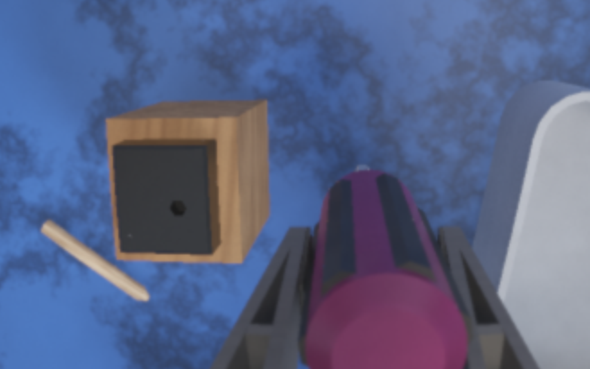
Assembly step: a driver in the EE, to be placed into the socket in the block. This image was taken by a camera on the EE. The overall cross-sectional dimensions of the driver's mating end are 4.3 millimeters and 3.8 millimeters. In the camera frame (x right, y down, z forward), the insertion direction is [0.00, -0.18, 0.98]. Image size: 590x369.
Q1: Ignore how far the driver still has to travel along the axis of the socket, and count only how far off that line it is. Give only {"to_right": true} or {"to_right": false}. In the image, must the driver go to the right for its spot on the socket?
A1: {"to_right": false}
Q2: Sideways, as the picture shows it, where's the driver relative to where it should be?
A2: Too far right
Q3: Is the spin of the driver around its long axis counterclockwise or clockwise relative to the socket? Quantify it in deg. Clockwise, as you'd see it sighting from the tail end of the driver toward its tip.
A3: Unclear from this view: somewhere between 10° clockwise and 18° counterclockwise. I'd look again from closer, or from another side.
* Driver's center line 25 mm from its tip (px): [365, 194]
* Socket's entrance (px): [178, 208]
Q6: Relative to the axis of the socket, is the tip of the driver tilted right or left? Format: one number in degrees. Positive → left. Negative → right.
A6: 3
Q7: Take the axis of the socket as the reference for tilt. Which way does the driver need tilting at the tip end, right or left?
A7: Right
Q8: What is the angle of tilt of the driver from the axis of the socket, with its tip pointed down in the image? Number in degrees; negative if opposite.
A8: -1
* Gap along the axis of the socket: 5.0 mm
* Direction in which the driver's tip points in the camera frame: [-0.04, -0.19, 0.98]
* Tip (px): [362, 172]
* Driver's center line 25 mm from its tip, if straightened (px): [360, 193]
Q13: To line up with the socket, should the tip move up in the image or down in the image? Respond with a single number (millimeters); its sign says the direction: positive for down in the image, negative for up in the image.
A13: 11.0
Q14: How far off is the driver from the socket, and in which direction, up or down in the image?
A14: 11.0 mm up
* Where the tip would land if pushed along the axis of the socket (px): [362, 168]
